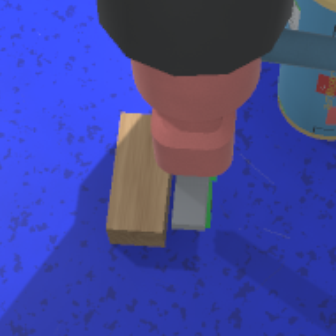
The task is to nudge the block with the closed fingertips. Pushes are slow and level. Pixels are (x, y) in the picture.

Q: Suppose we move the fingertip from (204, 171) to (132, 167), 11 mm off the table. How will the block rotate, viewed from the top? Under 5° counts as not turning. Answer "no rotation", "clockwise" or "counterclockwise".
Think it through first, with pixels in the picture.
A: In the picture, it goes mostly left.
The center of mass is at (142, 179).
The push's line passes above the center of mass.
Pushing left, above the center of mass, turns it counterclockwise.
Answer: counterclockwise
